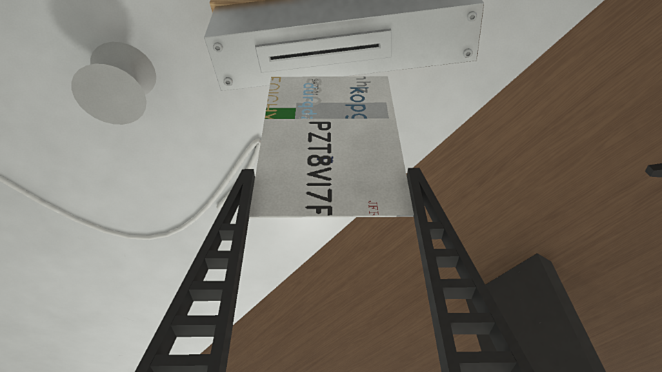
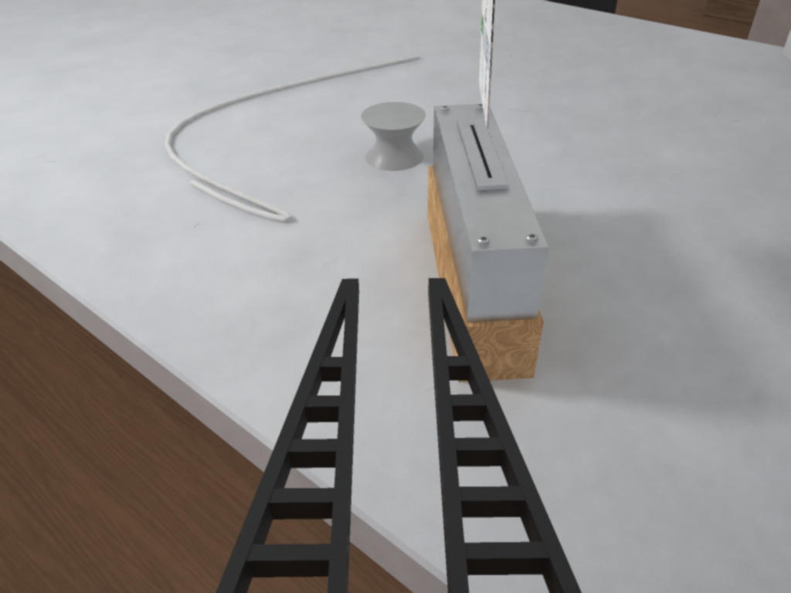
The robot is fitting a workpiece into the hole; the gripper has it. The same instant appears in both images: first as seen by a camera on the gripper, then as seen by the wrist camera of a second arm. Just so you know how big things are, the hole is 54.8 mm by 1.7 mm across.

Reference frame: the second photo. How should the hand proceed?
Roll the workpiece 6° counterclockwise, as seen from its back end. Move the workpiece 2 mm away from the camera. Then push it straight in.
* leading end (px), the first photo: (329, 77)
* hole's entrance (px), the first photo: (324, 52)
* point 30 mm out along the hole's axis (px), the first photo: (326, 84)
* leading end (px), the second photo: (483, 104)
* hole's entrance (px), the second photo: (480, 148)
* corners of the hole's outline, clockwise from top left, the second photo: (470, 124), (473, 124), (492, 176), (488, 176)
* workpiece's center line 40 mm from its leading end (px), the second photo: (487, 10)
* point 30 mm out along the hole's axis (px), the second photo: (485, 87)
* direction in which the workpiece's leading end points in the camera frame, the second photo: [0.04, 0.78, 0.62]
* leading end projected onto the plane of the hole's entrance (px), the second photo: (480, 150)
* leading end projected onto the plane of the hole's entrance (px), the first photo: (327, 53)

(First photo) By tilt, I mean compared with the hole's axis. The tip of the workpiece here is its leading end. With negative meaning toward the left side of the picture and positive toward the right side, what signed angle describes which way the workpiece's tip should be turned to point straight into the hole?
-2°

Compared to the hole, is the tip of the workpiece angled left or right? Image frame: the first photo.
Right.
